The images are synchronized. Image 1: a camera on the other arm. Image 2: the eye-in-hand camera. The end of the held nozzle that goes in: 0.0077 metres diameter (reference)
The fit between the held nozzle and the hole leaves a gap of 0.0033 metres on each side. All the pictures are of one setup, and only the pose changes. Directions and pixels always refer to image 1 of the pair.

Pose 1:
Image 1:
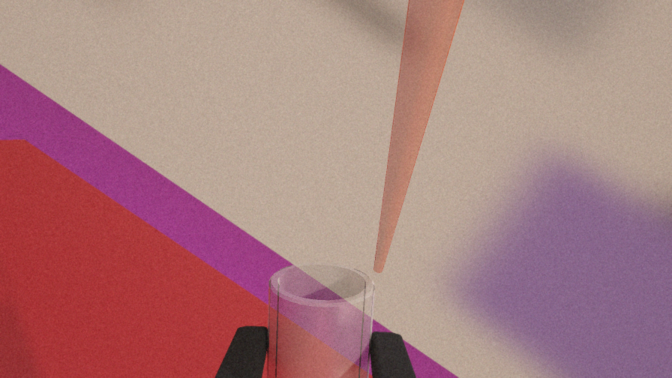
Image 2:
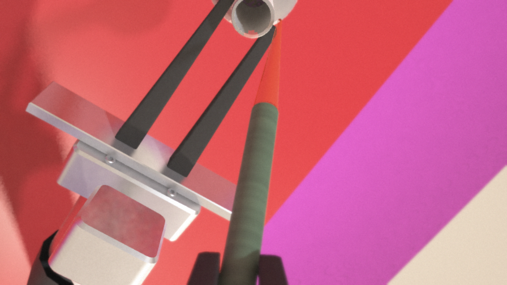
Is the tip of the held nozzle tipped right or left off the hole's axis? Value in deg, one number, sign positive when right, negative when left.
-5
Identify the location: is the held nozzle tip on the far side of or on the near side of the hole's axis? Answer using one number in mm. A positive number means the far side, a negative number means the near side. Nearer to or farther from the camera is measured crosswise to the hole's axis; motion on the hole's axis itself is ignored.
+5.4
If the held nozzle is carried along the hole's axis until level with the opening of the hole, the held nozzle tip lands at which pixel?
(377, 272)

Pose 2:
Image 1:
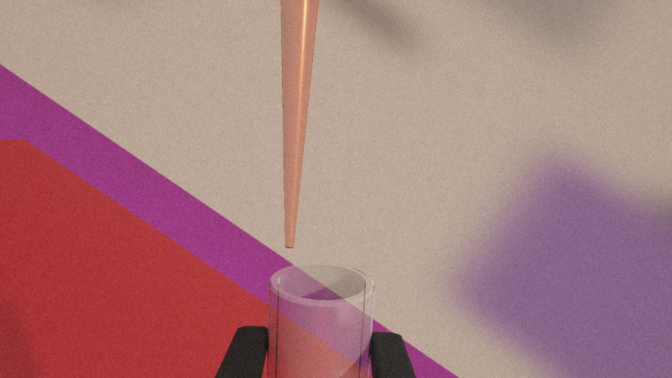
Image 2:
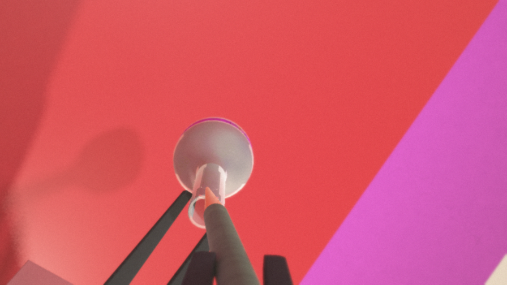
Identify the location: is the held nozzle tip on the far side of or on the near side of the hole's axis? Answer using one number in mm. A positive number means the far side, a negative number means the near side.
+10.9
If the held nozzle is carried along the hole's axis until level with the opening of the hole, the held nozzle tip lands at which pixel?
(289, 255)

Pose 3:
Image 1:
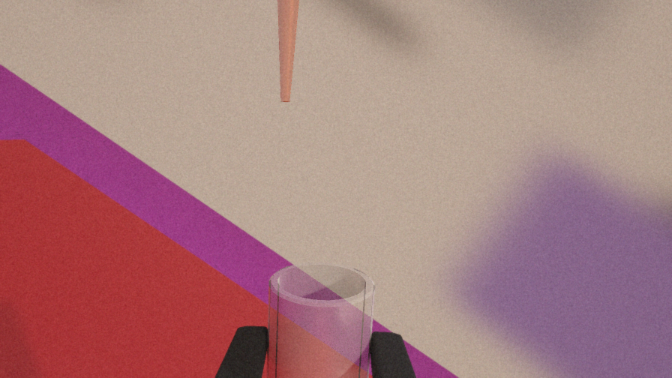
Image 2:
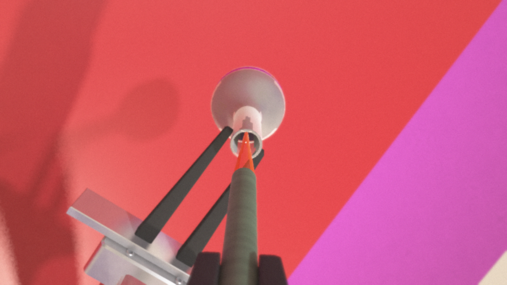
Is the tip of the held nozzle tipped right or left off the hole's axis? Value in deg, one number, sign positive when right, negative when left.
0
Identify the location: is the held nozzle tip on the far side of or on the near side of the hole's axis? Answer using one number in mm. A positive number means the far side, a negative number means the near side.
+12.5
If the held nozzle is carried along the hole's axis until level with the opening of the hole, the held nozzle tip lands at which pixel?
(280, 252)

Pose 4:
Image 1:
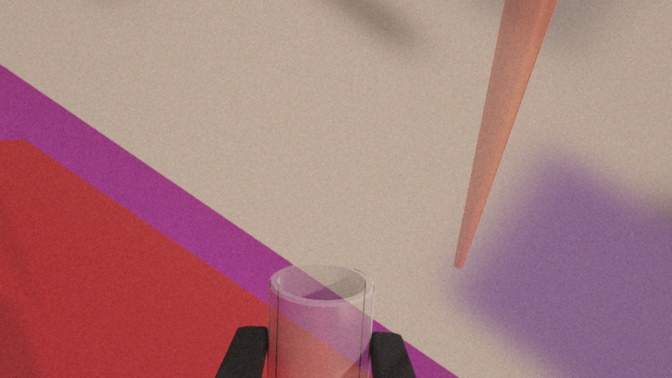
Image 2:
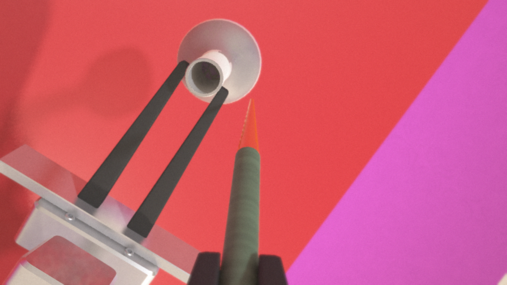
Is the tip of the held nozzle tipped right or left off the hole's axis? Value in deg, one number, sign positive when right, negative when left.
-7
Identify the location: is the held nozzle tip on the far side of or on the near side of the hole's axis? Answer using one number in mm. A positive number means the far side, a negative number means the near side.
+7.2
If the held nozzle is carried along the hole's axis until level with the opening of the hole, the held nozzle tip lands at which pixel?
(456, 277)

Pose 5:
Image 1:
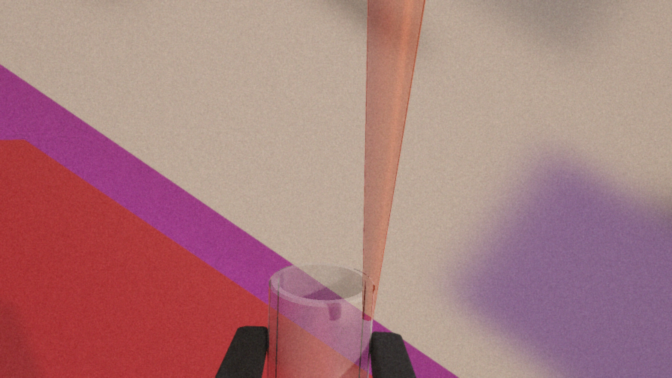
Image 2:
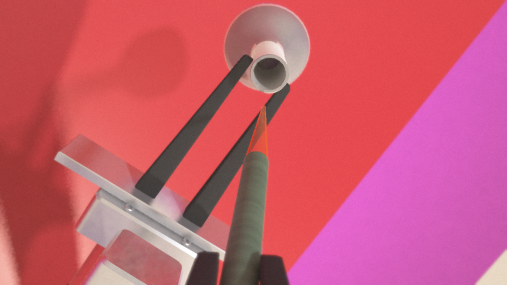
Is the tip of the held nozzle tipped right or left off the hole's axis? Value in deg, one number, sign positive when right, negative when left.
-1
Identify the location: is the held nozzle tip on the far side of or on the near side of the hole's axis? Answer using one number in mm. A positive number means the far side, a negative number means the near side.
-12.9
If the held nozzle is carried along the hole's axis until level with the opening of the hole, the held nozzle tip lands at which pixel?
(367, 321)
